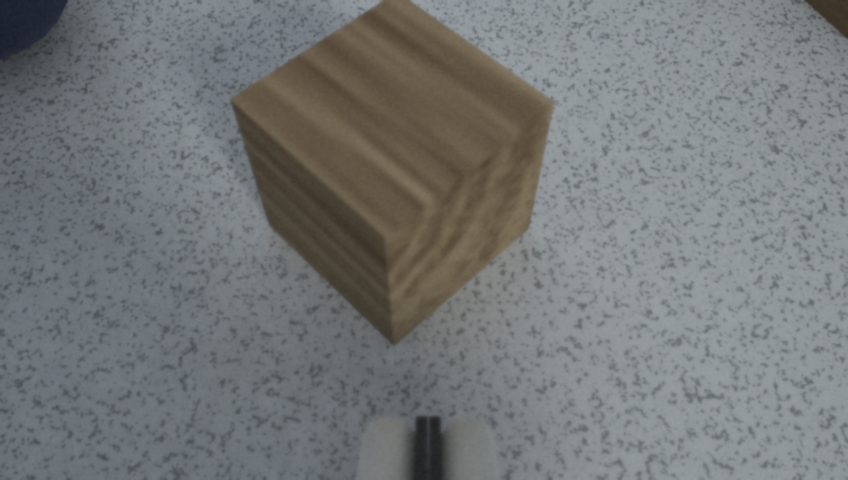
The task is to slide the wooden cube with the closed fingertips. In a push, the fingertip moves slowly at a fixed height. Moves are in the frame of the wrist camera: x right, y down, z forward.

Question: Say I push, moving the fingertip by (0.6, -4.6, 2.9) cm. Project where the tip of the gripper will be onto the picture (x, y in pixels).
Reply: (456, 195)

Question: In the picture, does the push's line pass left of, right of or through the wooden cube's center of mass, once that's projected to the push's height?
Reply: Right of it

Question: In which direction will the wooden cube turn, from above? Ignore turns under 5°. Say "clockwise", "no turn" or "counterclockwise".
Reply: counterclockwise
